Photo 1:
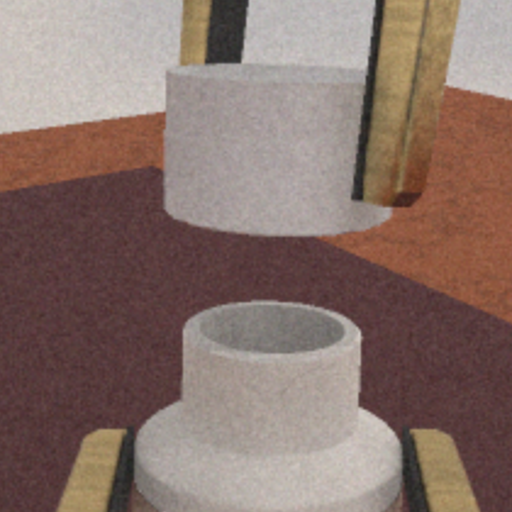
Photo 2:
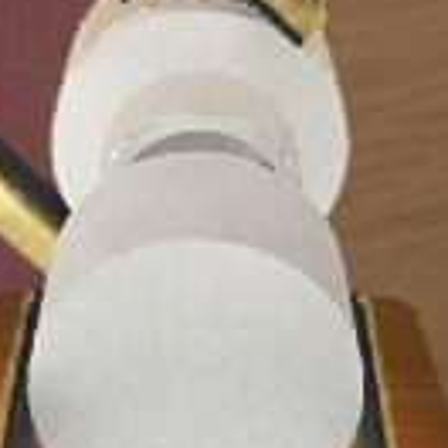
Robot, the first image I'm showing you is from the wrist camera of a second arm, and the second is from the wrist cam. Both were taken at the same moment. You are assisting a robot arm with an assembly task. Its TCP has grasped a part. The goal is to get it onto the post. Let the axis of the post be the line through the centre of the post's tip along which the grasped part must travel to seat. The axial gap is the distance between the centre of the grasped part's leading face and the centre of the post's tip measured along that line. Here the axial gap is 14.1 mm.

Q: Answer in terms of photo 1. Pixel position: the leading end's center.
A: (277, 210)
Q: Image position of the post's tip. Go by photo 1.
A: (272, 327)
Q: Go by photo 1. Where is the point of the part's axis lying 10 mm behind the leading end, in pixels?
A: (280, 123)
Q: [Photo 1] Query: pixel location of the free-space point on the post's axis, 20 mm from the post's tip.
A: (277, 158)
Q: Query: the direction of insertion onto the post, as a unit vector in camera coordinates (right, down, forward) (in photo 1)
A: [-0.03, 0.99, 0.15]
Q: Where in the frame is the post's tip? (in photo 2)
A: (199, 210)
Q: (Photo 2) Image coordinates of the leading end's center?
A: (196, 285)
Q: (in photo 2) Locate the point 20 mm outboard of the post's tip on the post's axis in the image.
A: (198, 321)
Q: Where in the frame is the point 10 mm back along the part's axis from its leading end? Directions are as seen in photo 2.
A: (196, 348)
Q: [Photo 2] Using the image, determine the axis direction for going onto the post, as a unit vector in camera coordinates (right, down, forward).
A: [0.01, -0.26, 0.96]
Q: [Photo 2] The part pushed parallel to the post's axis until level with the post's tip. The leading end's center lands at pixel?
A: (197, 210)
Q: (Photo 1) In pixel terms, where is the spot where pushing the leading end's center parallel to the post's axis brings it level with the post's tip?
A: (273, 327)
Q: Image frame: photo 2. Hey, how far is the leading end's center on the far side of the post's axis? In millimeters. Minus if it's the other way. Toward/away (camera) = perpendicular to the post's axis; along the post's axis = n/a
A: 0
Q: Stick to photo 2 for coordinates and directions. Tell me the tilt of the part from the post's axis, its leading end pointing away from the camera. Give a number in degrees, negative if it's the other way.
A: 0
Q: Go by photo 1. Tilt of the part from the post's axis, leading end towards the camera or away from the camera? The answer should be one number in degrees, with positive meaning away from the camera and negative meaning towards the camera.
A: 0
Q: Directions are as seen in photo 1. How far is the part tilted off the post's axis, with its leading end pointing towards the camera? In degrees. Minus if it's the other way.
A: 0
